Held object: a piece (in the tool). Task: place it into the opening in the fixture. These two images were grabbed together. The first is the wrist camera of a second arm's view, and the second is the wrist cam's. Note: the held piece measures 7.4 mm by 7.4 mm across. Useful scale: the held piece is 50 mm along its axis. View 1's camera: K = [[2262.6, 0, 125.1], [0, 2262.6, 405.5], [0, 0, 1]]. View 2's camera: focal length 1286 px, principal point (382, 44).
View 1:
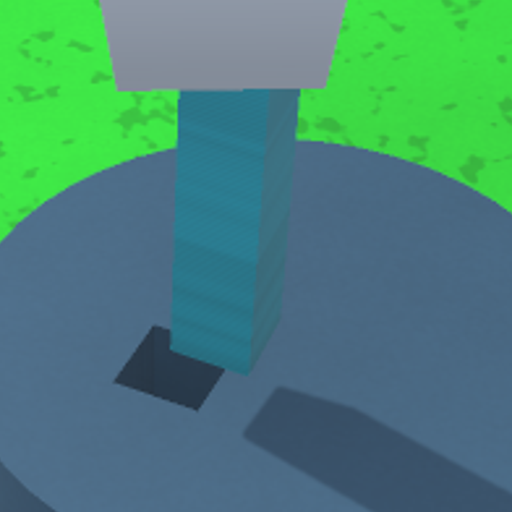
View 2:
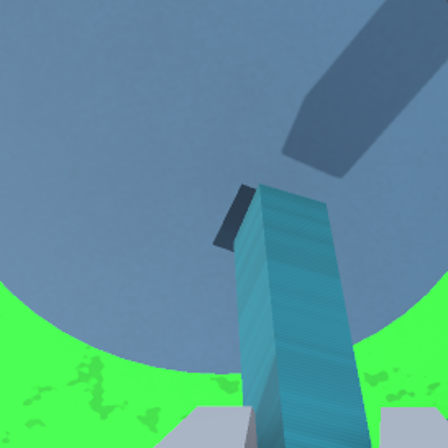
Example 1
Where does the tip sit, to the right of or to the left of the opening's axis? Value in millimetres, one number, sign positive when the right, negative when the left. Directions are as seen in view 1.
4
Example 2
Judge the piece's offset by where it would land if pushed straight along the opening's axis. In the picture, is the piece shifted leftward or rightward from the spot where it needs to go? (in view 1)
It's shifted rightward.
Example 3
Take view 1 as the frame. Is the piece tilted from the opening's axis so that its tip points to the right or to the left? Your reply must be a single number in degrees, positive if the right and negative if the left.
-1
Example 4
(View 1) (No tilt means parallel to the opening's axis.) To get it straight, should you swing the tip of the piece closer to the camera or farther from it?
closer
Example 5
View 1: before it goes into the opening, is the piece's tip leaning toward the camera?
no
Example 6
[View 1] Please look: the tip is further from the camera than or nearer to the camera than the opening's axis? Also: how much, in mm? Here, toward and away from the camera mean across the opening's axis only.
nearer, 2 mm
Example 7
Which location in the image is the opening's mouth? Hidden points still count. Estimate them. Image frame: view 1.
(175, 367)
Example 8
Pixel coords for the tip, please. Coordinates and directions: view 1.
(225, 338)
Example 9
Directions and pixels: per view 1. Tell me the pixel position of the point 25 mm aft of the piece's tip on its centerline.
(237, 129)
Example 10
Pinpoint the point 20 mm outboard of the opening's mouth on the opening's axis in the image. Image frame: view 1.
(177, 197)
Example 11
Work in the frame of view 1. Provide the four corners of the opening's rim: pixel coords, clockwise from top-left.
(153, 324), (237, 352), (197, 411), (112, 382)
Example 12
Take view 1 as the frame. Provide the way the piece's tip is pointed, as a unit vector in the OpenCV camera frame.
[-0.01, 0.65, 0.76]
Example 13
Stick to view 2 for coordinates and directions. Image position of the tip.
(279, 220)
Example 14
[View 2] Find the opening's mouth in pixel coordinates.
(262, 227)
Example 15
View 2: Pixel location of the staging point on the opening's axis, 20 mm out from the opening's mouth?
(256, 341)
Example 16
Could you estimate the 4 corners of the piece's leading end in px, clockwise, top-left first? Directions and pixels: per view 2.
(261, 186), (319, 203), (296, 252), (239, 236)
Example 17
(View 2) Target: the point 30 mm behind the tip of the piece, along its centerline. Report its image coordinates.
(302, 408)
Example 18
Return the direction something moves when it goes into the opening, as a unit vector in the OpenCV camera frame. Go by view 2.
[-0.06, -0.42, 0.91]
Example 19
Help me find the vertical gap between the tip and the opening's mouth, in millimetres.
6 mm
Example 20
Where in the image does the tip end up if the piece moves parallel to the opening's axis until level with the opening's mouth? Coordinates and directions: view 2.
(280, 192)
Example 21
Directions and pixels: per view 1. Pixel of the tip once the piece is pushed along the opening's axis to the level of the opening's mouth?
(224, 383)
